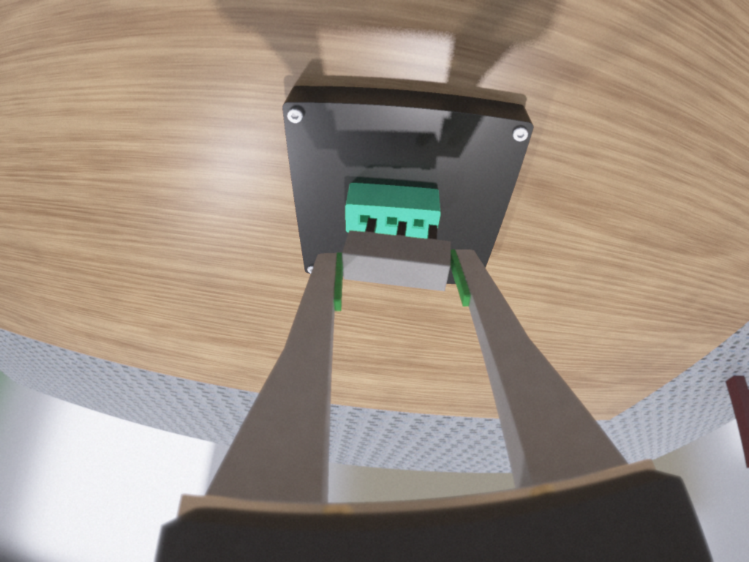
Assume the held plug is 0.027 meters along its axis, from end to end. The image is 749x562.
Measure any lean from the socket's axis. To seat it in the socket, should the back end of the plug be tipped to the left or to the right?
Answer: right
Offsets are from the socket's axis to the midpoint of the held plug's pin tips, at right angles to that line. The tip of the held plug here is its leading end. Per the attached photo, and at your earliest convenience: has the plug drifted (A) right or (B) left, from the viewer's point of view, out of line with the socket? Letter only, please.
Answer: A
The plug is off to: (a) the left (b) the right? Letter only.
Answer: b
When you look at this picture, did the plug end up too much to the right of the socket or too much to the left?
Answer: right
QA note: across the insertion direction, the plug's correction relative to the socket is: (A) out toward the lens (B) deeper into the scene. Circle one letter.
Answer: B
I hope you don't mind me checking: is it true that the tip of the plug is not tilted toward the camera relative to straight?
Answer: Yes
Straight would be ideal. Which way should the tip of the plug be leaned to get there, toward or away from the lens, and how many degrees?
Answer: Toward the lens, 5°
